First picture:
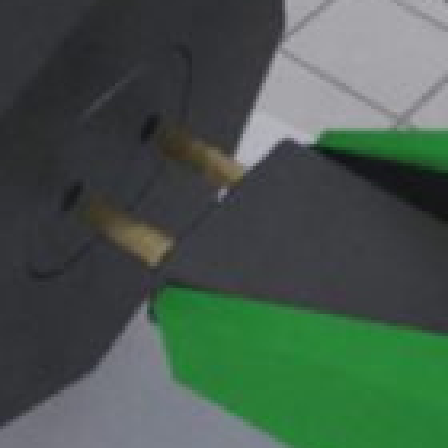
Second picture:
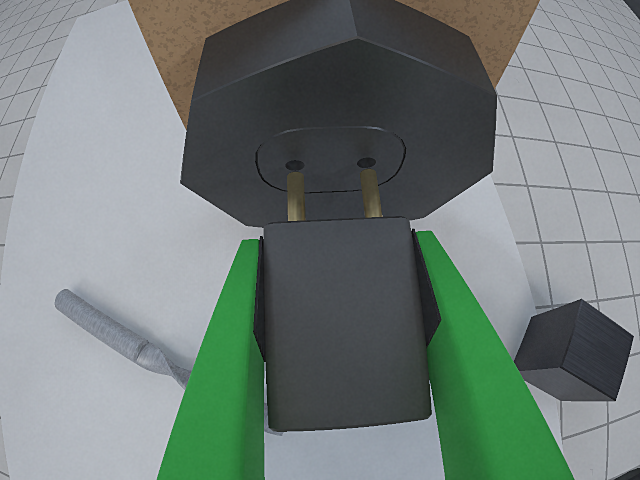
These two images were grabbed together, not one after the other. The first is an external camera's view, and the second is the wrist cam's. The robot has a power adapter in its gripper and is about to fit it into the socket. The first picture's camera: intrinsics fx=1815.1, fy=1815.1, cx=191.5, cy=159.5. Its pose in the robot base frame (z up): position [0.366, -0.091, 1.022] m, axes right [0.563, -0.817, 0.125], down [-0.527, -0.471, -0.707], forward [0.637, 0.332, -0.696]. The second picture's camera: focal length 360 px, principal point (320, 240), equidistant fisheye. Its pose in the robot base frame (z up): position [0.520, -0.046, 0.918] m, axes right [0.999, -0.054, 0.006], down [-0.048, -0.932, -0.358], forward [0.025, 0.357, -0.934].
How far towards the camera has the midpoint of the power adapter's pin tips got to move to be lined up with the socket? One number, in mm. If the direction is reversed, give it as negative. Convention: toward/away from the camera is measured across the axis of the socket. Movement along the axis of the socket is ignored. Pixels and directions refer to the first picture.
0.0

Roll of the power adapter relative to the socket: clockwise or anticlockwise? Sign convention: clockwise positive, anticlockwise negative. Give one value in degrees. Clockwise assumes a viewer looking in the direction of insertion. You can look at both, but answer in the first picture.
0

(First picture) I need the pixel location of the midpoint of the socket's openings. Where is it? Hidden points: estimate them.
(111, 162)

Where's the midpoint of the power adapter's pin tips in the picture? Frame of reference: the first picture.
(127, 171)

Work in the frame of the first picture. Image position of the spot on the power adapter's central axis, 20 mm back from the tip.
(241, 238)

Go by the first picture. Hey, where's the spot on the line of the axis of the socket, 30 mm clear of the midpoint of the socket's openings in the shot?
(284, 263)

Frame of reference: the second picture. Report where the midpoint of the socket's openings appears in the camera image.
(330, 164)

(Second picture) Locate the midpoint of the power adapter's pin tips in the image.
(331, 173)

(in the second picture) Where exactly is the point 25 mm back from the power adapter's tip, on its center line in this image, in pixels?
(339, 265)

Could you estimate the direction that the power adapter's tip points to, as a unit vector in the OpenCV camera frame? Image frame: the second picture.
[-0.06, -0.93, 0.36]

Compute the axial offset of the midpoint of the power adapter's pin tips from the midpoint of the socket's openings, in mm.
2.8

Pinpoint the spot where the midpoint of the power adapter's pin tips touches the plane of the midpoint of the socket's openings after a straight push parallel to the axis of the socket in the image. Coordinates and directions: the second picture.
(331, 164)

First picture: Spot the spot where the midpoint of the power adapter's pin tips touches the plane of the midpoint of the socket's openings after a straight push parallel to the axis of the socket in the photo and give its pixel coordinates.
(111, 162)

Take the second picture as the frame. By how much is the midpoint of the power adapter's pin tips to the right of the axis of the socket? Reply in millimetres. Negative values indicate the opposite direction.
0.0

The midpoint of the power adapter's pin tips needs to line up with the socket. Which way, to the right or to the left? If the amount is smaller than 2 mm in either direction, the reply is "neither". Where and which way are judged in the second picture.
neither
